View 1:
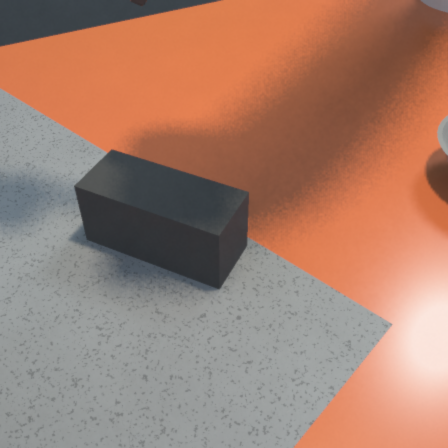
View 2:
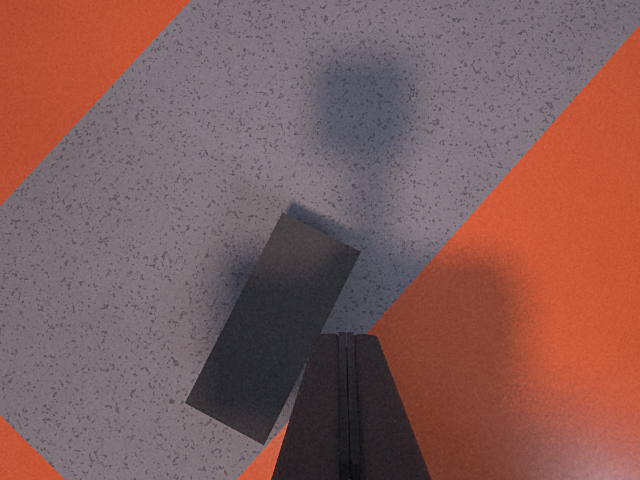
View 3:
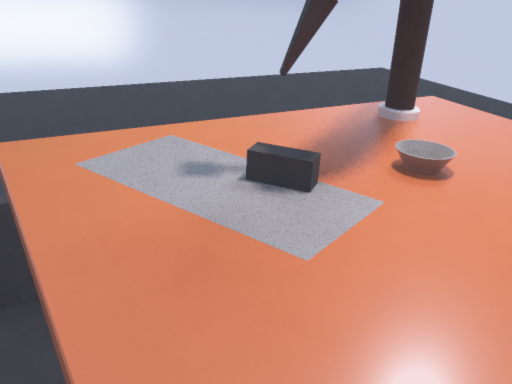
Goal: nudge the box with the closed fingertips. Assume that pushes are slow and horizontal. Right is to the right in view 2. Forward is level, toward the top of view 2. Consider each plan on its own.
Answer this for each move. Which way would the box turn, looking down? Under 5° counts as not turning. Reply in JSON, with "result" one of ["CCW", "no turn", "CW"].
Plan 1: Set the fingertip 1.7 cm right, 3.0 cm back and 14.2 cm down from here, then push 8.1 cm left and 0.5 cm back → {"result": "CW"}
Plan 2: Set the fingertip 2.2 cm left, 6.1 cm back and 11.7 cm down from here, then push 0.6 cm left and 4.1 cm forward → {"result": "CW"}
